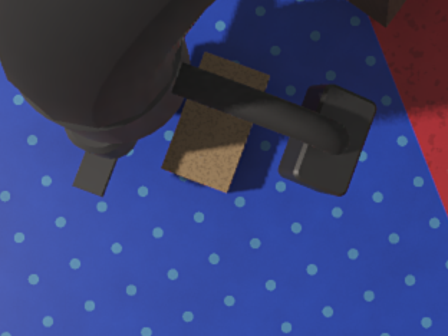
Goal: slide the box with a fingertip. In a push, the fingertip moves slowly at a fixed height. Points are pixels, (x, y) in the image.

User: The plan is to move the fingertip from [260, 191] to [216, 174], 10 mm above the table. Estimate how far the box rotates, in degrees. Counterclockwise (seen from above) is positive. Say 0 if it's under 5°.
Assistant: -23
